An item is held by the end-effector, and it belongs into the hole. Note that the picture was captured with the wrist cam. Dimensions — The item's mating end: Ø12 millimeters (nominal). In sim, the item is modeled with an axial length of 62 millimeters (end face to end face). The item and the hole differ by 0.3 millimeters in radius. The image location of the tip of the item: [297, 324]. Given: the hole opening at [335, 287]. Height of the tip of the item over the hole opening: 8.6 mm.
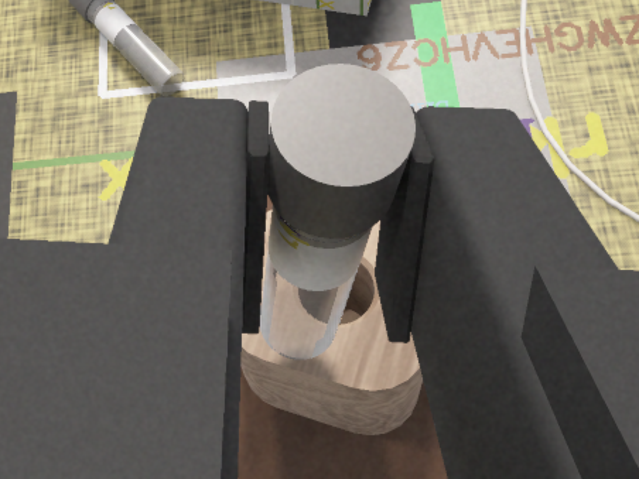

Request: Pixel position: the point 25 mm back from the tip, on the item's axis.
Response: [311, 263]

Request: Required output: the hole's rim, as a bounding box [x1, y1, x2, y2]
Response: [297, 252, 374, 322]

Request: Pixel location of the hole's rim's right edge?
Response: [374, 284]

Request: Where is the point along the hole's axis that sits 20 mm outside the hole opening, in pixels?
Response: [333, 238]

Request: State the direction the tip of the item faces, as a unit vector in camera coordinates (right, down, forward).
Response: [0.07, 0.45, 0.89]

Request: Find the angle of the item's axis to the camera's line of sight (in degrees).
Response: 20

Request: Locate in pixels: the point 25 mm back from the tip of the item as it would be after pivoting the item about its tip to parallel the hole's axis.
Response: [288, 263]

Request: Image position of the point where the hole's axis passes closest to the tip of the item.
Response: [335, 267]

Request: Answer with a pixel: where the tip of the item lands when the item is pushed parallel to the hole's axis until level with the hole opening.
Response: [300, 341]

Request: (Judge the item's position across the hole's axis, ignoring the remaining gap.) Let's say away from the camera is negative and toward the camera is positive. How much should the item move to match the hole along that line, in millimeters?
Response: -9 mm

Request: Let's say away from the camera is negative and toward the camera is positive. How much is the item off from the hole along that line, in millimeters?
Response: +9 mm
